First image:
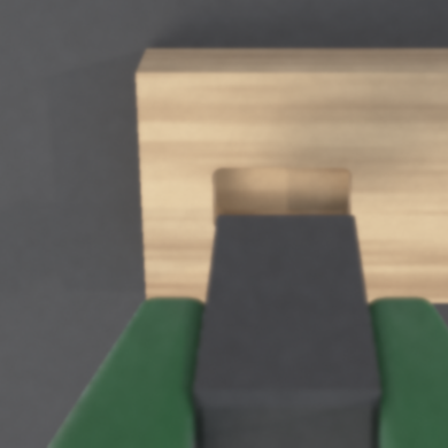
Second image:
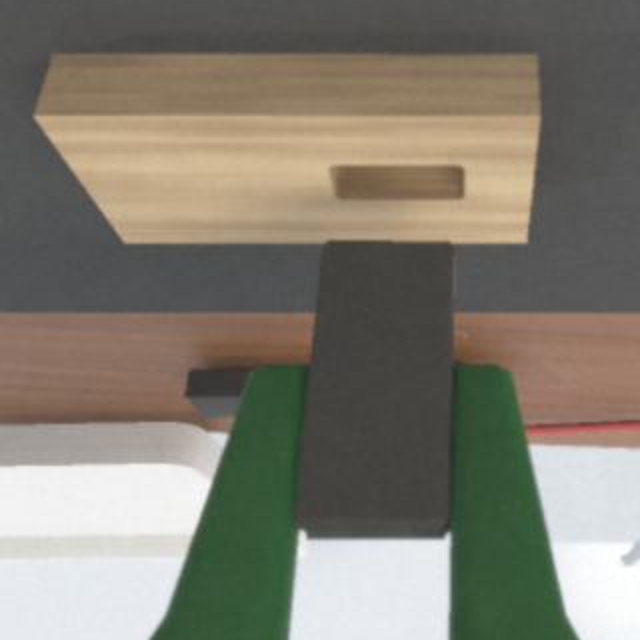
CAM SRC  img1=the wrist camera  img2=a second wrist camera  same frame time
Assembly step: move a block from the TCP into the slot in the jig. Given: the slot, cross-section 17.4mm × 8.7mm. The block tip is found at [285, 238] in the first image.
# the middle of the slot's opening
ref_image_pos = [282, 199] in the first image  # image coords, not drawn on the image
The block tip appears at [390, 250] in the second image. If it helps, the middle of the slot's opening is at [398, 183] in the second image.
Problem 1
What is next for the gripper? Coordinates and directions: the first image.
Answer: It's lined up and straight, so guide it straight in.
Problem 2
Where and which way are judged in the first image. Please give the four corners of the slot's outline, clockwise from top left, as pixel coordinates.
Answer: [211, 167], [352, 167], [350, 231], [213, 231]
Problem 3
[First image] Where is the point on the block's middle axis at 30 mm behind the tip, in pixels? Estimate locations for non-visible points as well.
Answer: [287, 407]
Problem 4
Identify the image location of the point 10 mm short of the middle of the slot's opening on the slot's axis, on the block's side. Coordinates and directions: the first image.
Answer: [281, 238]
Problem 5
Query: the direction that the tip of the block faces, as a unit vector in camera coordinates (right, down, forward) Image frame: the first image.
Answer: [0.00, -0.29, 0.96]
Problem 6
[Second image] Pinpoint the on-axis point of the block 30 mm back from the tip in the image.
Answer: [375, 501]
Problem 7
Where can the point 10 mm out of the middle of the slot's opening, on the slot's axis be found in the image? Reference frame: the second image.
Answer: [394, 251]
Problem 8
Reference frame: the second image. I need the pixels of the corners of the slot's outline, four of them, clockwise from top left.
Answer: [326, 164], [464, 164], [465, 200], [335, 199]
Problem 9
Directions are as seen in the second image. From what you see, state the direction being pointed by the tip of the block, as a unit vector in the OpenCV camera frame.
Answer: [0.00, -0.85, 0.53]
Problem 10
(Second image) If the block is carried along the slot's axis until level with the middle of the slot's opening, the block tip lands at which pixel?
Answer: [394, 182]
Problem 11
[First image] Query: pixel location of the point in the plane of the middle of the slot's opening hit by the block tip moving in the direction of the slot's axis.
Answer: [285, 200]
